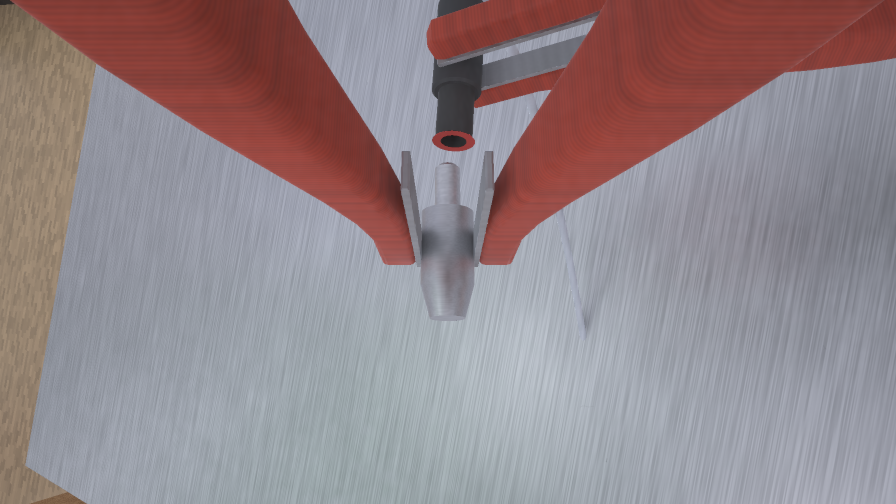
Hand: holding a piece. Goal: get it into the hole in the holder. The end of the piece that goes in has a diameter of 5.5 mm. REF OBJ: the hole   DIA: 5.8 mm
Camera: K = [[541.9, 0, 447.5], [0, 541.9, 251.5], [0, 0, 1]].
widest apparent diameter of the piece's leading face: 17 px
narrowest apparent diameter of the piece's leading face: 8 px
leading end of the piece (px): (447, 166)
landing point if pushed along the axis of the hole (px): (449, 142)
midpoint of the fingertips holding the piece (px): (447, 253)
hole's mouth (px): (453, 141)
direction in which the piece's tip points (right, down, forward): [0.00, -0.96, 0.28]
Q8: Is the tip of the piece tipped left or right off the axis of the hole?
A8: left
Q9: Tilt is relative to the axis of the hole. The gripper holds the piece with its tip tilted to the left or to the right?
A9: The tip is tilted to the left.
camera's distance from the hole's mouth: 12.2 cm
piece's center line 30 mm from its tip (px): (447, 301)
